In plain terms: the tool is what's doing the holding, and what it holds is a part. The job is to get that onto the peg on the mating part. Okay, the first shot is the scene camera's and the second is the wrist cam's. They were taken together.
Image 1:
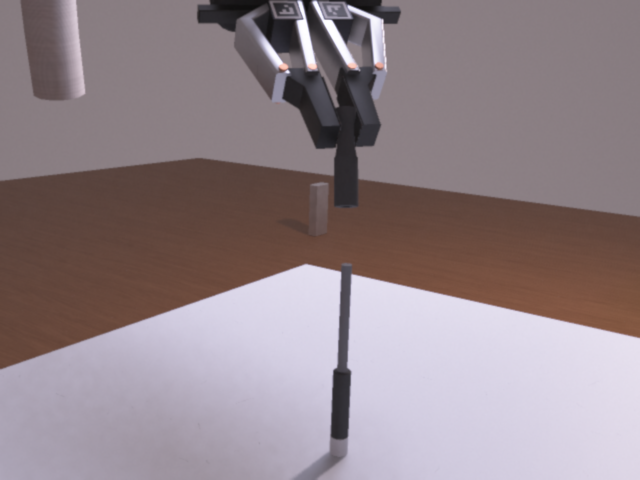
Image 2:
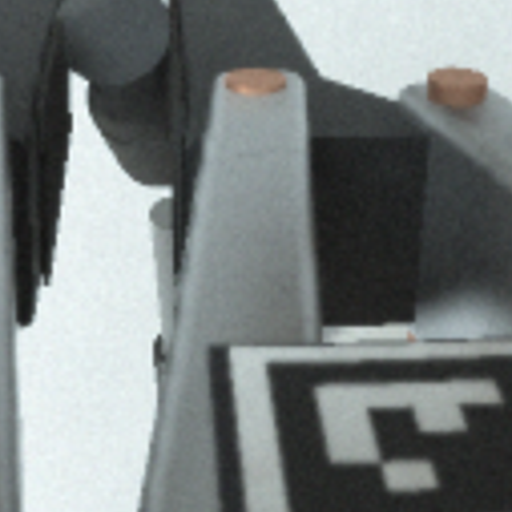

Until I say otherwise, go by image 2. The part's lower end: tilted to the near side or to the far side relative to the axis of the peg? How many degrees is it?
Far side, 17°
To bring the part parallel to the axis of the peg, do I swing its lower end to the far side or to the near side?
Near side
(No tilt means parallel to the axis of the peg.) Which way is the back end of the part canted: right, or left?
It's canted left.
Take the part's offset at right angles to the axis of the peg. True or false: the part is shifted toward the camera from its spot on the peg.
True
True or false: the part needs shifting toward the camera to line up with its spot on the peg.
False
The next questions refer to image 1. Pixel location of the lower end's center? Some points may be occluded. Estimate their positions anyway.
(346, 206)
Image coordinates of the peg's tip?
(346, 264)
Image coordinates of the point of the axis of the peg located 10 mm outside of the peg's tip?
(347, 244)
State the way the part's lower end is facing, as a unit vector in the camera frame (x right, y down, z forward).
[0.00, 1.00, -0.06]
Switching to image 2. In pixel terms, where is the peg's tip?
(167, 213)
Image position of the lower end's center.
(160, 142)
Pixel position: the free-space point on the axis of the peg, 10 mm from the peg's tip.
(164, 181)
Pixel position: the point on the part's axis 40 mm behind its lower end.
(122, 53)
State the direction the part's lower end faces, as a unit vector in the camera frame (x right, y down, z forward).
[0.12, 0.28, 0.95]
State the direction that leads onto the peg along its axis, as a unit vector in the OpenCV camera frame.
[0.06, 0.55, 0.83]
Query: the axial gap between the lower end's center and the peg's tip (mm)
28.0 mm
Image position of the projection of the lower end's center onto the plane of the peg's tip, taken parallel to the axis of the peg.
(168, 238)
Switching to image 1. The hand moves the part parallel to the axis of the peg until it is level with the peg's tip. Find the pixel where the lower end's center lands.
(343, 262)
